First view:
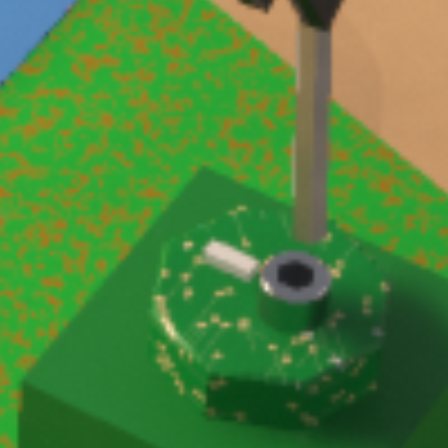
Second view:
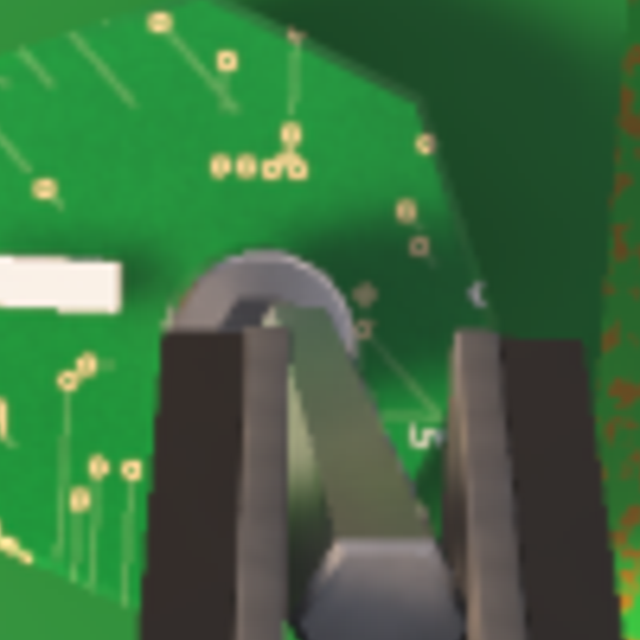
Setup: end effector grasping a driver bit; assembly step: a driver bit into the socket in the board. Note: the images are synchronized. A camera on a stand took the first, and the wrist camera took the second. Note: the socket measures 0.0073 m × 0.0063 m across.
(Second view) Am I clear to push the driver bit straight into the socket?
No. Swing the driver bit's tail end 3 deg to the right, pivoting on its leading end. Roll it 2 deg clockwise, as seen from its tail end. Move the driver bit 1 mm to the left and 1 mm toward the bottom of the picture. Then guide it straight in.

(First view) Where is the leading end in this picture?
(309, 233)

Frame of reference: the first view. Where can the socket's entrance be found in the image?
(295, 275)

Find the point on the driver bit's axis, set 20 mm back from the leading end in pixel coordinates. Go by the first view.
(311, 151)

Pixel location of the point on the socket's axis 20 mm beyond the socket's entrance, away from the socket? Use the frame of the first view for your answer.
(305, 196)

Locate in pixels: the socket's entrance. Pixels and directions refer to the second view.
(262, 345)

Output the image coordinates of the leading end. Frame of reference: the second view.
(297, 349)

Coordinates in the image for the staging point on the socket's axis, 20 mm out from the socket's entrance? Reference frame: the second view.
(290, 374)

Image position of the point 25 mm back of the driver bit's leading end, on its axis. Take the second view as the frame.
(313, 400)

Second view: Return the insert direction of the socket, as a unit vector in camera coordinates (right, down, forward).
[-0.07, -0.12, 0.99]

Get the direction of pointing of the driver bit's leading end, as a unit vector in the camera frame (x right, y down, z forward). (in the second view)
[-0.01, -0.14, 0.99]

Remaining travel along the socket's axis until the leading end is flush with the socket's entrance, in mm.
11 mm

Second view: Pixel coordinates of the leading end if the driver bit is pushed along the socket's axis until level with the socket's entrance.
(282, 335)

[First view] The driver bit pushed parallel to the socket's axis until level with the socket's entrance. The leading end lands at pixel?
(304, 275)
